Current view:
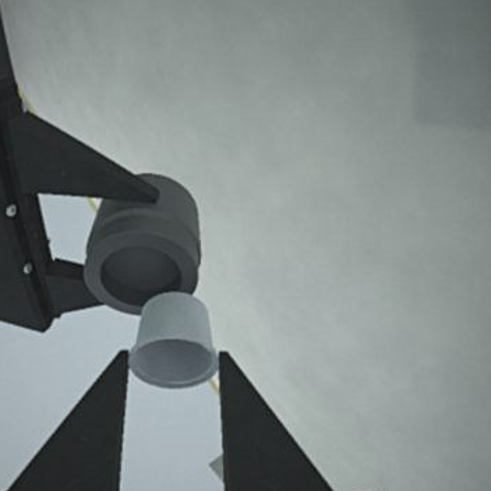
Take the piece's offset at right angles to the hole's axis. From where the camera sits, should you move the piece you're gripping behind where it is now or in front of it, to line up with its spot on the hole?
In front
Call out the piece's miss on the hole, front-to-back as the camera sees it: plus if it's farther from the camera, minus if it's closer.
+14.5 mm
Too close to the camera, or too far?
Too far.
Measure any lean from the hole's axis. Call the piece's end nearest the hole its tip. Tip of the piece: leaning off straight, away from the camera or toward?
Away
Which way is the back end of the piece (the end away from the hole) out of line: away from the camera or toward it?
Toward it
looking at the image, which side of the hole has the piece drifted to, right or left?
right
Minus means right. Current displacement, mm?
-14.6 mm
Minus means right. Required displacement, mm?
14.6 mm
